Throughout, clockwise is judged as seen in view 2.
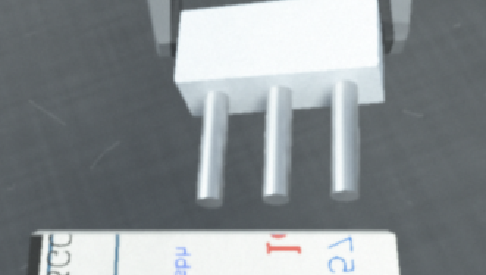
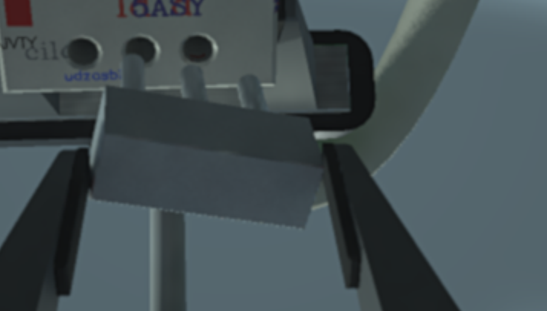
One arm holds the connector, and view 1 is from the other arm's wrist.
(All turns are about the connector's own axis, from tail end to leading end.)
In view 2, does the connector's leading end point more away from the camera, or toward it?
away

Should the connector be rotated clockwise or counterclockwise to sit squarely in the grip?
counterclockwise

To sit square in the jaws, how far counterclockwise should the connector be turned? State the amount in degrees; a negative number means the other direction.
14
